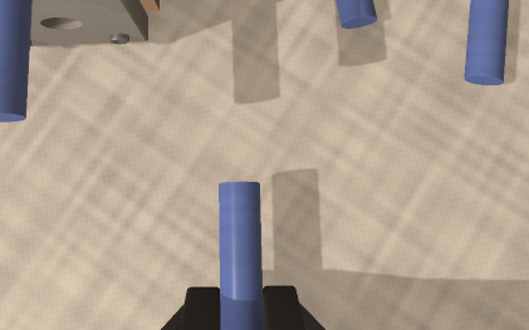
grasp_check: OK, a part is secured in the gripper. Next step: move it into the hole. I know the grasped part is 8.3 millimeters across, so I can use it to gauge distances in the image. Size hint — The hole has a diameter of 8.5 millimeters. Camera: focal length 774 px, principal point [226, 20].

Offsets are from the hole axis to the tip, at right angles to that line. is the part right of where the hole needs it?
yes
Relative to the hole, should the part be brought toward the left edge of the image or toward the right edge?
It should be brought toward the left edge.
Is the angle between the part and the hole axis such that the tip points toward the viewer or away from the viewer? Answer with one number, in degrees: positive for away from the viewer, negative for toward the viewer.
0
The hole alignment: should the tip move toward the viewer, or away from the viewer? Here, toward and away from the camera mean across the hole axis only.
toward
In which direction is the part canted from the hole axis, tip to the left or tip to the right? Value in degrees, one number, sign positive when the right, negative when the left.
1
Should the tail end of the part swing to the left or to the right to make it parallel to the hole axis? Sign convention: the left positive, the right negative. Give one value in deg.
-1
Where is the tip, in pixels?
[239, 183]
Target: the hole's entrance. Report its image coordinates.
[61, 23]
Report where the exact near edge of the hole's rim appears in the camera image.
[59, 17]
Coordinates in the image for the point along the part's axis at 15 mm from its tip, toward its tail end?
[240, 261]
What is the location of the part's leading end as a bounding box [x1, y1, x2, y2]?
[218, 181, 259, 185]
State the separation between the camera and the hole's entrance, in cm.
16.4 cm
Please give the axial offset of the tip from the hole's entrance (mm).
33.0
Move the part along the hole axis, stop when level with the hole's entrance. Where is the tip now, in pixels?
[234, 26]
